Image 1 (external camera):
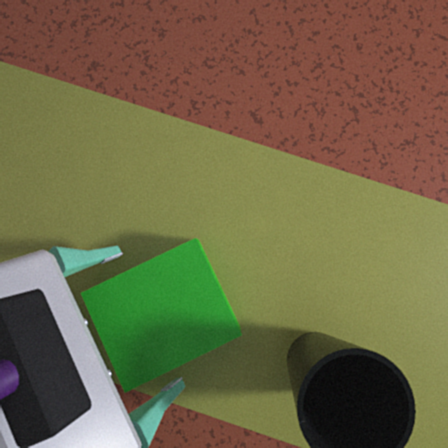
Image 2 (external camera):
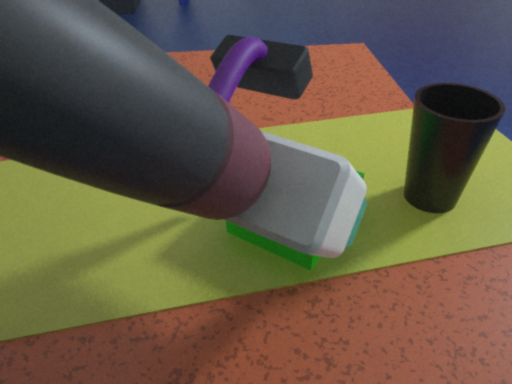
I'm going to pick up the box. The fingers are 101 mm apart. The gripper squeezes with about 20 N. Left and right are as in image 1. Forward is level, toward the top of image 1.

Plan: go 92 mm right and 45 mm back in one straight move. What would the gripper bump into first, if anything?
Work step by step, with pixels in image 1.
Path of the gripper's tip: [149, 315] to [271, 378]
Height above the table: 25 mm to 25 mm
After 18 mm, a finger hits the box at [121, 273].
Answer: The box
